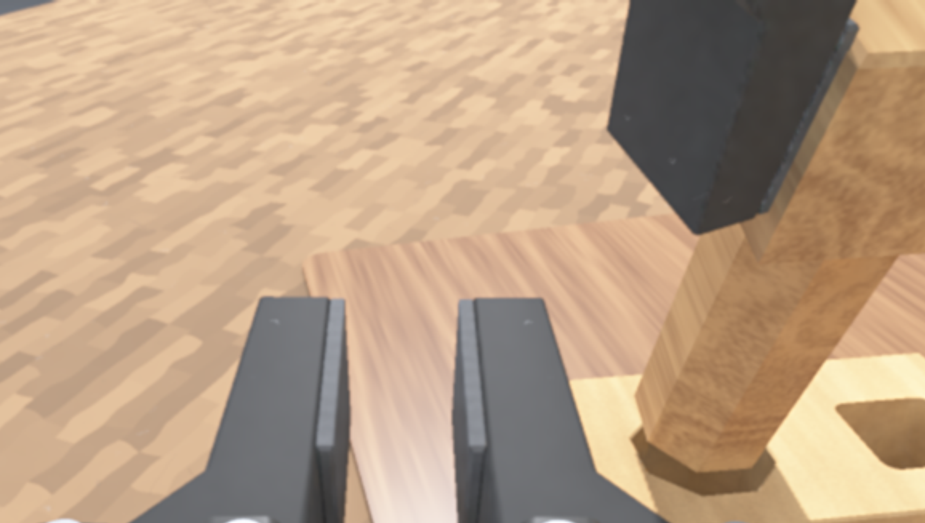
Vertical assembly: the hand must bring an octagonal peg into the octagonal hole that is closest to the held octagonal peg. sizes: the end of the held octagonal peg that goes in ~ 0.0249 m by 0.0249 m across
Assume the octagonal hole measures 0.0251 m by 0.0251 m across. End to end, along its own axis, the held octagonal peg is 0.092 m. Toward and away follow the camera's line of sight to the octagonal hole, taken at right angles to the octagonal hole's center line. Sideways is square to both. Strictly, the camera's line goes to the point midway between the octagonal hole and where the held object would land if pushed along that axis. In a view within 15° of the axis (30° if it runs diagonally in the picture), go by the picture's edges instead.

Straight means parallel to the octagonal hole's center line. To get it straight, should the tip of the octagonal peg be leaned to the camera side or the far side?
Lean it 18° to the camera side.

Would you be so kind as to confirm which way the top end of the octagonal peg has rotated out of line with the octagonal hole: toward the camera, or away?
Toward

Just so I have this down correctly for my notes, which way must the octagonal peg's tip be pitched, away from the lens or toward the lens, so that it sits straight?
Toward

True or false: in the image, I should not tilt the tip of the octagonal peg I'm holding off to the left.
True

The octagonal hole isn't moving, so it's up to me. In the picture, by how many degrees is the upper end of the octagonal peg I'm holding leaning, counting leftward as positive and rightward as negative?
-10°

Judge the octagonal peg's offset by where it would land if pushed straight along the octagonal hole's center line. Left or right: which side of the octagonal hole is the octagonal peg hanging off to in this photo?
left

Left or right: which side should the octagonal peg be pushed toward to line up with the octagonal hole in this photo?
right

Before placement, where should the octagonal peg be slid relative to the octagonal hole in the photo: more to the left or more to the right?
It should be slid more to the right.

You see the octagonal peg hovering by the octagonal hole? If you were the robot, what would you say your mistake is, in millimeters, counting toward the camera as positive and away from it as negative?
-2.5 mm

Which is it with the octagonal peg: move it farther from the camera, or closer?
Move it closer to the camera, 2.5 mm.
